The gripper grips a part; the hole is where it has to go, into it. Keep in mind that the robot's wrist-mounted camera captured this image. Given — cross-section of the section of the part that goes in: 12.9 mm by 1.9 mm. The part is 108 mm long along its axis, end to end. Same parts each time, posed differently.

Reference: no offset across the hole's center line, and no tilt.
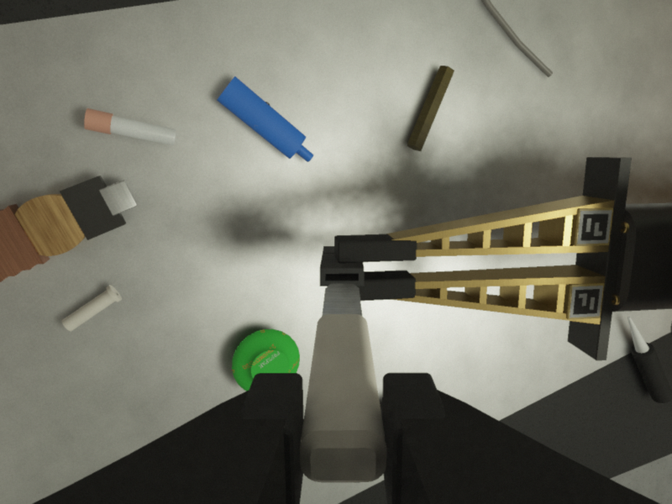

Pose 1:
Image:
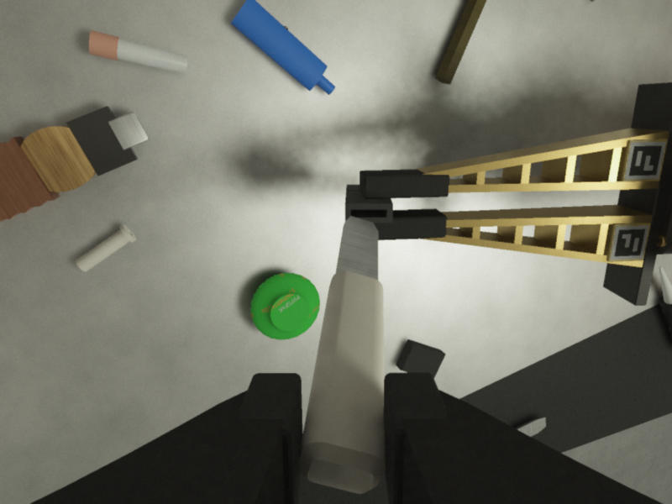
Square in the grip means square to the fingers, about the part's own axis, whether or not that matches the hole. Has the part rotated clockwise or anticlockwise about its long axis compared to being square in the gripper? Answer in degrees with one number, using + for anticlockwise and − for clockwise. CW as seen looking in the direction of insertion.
-16

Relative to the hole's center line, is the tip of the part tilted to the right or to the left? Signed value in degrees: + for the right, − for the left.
+3

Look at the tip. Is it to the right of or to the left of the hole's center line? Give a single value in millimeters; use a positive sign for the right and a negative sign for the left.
-3.0
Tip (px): [361, 220]
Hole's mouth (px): [368, 213]

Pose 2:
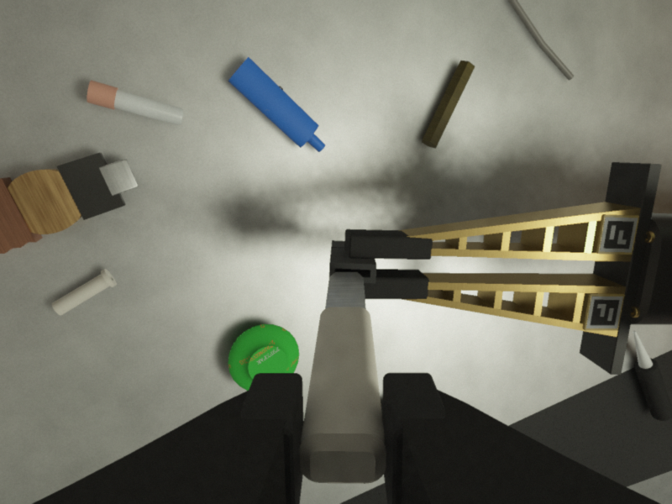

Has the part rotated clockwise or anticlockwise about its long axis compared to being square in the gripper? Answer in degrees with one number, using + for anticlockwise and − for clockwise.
0

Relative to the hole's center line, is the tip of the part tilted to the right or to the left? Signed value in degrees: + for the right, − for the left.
+1

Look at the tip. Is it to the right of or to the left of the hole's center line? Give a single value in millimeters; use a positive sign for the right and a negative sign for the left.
-2.6
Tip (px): [346, 273]
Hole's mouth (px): [352, 272]

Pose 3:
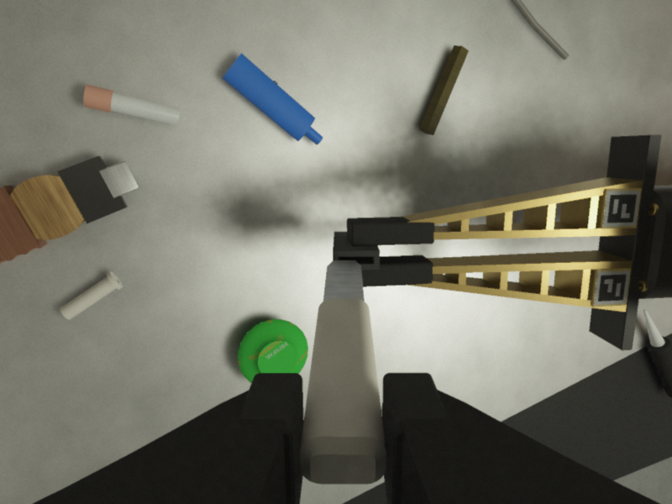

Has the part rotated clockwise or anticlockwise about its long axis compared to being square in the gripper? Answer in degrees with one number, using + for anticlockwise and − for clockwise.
0

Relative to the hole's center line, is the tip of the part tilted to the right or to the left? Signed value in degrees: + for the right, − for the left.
0

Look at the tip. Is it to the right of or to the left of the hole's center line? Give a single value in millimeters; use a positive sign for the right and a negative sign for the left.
-4.9
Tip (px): [343, 261]
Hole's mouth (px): [356, 260]
